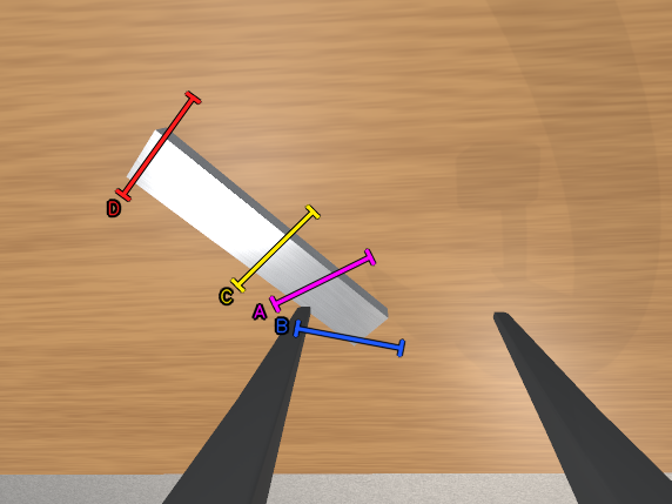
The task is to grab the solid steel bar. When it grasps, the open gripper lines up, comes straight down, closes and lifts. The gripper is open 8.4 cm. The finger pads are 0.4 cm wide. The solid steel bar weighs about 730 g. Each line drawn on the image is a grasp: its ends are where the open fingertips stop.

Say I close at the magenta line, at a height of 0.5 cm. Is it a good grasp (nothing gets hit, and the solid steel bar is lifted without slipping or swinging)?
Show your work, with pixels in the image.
Open fingertips: (274, 304) and (370, 257)
Way in: clear.
The fingers overlap it by 0.7 cm from their tips.
Width at the pads: 4.0 cm
Once gripped, the pads press on it about 20° from head-on.
Weight: about 730 g
Center of mass: (271, 250), 4.0 cm horizontally from the middle of where it's gripped
That's more twist than the pads can resist.
Answer: No
